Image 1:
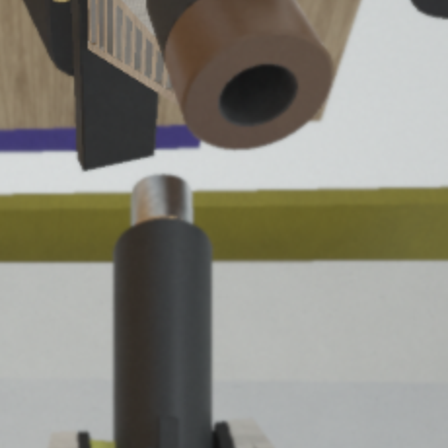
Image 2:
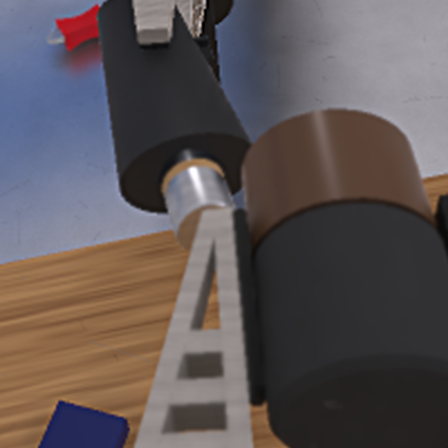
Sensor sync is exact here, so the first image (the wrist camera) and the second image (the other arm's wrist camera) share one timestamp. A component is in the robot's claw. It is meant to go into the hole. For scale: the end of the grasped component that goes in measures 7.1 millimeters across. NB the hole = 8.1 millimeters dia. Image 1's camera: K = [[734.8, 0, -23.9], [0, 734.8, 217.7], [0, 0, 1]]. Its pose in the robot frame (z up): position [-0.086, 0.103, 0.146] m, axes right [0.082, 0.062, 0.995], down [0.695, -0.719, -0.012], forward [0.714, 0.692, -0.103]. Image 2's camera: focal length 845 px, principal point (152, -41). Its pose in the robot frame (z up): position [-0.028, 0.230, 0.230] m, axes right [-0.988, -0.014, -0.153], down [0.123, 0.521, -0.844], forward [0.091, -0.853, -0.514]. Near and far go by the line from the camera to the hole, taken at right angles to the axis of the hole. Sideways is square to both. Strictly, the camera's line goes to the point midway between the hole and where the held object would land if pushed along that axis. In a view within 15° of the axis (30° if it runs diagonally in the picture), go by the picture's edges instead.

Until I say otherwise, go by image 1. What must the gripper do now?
Tilt the component's rear end 13 degrees right and 7 degrees to the near side, pivoting on its tip. Move the component 1.3 cm right and 0.8 cm to the near side. Then guide it straight in.
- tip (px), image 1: (161, 189)
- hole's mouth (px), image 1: (257, 96)
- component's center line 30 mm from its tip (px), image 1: (161, 434)
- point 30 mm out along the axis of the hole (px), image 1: (360, 316)
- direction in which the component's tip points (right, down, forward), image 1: [0.13, -0.84, 0.52]
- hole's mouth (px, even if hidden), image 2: (326, 165)
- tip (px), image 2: (208, 230)
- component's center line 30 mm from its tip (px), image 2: (157, 77)
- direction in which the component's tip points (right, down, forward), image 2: [0.17, 0.41, -0.90]
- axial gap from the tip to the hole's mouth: 0.1 cm
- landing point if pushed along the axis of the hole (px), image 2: (209, 238)
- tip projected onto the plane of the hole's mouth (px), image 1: (160, 184)
